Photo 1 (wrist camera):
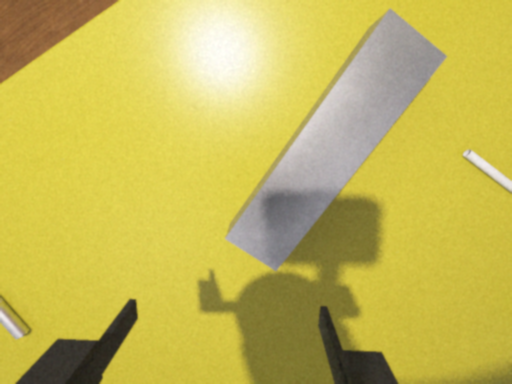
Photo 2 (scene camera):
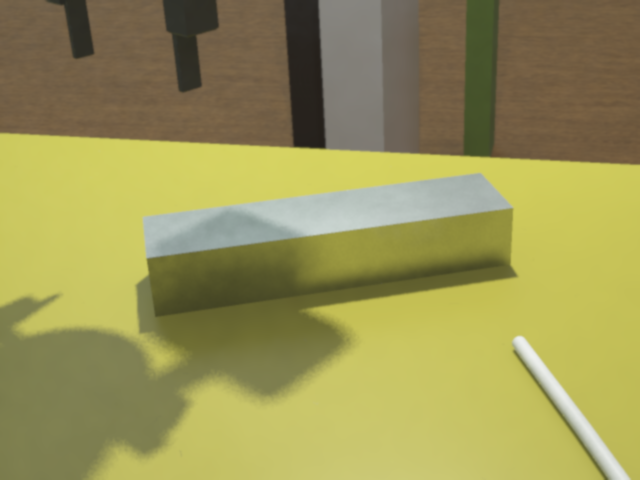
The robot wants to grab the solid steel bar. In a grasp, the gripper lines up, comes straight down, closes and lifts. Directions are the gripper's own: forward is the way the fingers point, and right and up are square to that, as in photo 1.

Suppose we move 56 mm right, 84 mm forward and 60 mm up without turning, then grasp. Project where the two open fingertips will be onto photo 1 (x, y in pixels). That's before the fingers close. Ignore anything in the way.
(270, 150) and (384, 153)

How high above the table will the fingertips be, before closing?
18 mm

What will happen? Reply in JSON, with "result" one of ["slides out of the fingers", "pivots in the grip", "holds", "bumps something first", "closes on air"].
{"result": "slides out of the fingers"}

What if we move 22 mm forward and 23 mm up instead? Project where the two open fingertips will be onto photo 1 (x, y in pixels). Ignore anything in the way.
(154, 236) and (313, 242)

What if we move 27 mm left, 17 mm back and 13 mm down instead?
(50, 366) and (253, 375)
